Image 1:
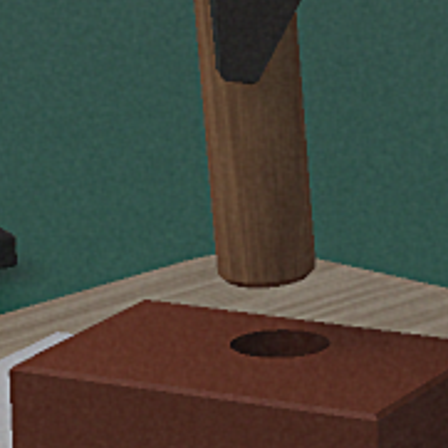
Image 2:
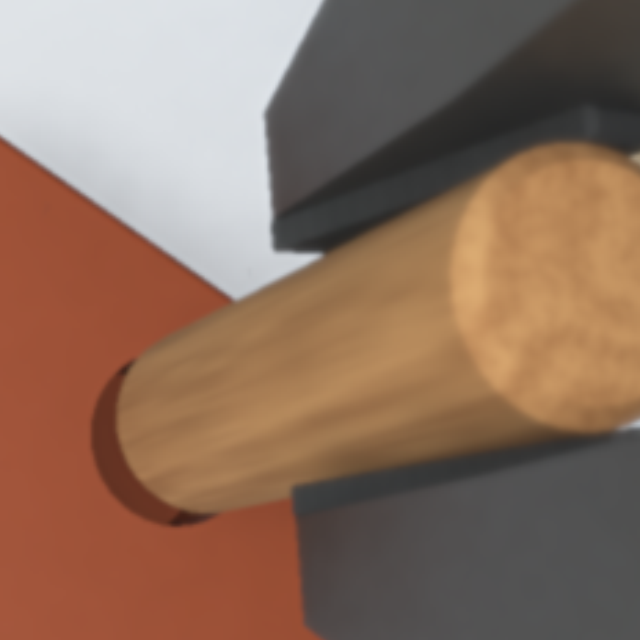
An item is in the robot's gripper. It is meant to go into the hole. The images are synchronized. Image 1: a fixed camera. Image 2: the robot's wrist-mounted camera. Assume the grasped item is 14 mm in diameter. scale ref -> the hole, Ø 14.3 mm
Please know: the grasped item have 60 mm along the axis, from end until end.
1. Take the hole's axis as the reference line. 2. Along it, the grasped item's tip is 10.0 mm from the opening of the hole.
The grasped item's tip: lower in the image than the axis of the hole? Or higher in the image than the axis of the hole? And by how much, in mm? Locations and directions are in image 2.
Higher, 0.5 mm
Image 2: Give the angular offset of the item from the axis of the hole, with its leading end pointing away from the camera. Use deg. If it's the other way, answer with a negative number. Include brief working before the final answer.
If it were straight, the item would be seen about 23° from end-on
It's seen about 19° from end-on
Its tail end leans 23 - 19 = 4° nearer to the camera, so its leading end points further from the camera
Final answer: 4
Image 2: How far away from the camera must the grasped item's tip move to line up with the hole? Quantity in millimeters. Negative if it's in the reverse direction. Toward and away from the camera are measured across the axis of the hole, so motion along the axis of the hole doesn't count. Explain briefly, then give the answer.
Image 2: leading end at (201, 422), hole at (174, 438)
Image 1: leading end at (267, 276), hole at (280, 343)
Let g be the gap along the axis, d the offset away from image 2's camera, and s the offset downward in image 2
s ≈ -0.5 mm
In image 2 it looks 2.3 mm out along the axis: 0.37 g + 0.93 d = 2.3
In image 1 it looks 9.6 mm out along the axis: 0.96 g + 0.11 d - 0.26 s = 9.6
Solving: g = 10.0 mm, d = -1.5 mm
Final answer: 1.5
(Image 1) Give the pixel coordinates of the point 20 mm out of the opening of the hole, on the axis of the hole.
(277, 207)
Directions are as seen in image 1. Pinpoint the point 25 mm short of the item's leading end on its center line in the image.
(253, 103)
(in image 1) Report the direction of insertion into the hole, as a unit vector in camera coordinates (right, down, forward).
[0.00, 0.94, 0.33]
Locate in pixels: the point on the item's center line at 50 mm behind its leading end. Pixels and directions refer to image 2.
(497, 317)
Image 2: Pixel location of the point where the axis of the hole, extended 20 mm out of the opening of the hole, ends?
(272, 406)
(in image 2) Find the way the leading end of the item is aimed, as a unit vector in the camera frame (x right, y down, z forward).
[-0.34, 0.06, 0.94]
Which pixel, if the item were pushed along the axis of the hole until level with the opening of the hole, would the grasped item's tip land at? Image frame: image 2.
(156, 437)
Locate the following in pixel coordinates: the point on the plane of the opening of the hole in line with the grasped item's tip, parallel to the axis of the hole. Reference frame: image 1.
(268, 344)
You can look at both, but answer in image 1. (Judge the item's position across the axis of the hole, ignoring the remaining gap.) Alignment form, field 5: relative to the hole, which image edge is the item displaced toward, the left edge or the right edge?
Left edge
